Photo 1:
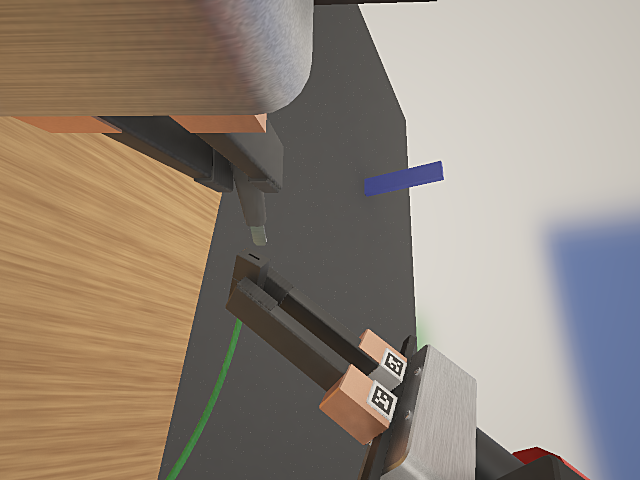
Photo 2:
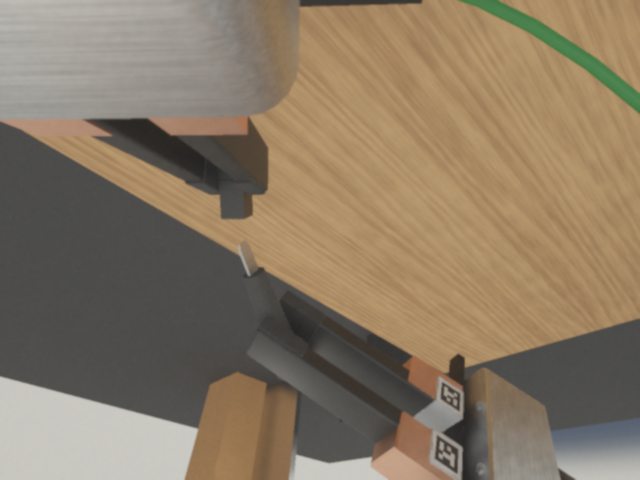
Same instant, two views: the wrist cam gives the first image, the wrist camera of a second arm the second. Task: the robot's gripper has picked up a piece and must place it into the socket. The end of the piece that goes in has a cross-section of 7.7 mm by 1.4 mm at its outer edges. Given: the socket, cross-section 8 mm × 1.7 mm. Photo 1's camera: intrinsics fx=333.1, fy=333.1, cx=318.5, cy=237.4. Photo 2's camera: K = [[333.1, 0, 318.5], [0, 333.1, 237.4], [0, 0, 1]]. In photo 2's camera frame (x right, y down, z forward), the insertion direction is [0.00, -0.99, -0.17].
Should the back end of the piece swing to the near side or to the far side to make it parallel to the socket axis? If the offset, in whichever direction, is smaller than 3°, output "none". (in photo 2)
Near side
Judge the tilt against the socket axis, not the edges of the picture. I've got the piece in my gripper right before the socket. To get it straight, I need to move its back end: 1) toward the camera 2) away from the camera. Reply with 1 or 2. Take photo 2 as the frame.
1
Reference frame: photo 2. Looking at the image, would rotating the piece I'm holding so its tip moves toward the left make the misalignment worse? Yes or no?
Yes
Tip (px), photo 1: (260, 245)
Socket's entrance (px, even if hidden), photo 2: (237, 217)
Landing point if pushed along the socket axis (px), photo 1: (256, 261)
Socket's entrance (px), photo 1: (254, 256)
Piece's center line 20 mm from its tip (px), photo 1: (255, 217)
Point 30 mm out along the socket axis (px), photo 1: (263, 215)
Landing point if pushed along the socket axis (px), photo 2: (240, 218)
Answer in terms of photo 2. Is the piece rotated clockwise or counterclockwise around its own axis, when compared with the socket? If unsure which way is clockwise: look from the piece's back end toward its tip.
Counterclockwise
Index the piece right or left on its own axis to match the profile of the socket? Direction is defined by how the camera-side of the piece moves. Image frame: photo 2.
Right
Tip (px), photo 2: (241, 242)
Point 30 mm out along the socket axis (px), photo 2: (240, 273)
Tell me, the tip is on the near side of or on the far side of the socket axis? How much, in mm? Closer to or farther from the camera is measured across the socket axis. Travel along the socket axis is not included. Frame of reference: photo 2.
Near side, 4.6 mm
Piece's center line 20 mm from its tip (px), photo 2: (255, 276)
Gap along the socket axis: 12.4 mm
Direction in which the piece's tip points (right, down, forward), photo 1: [0.03, 0.78, 0.63]
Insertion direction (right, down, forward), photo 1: [-0.27, 0.82, 0.50]
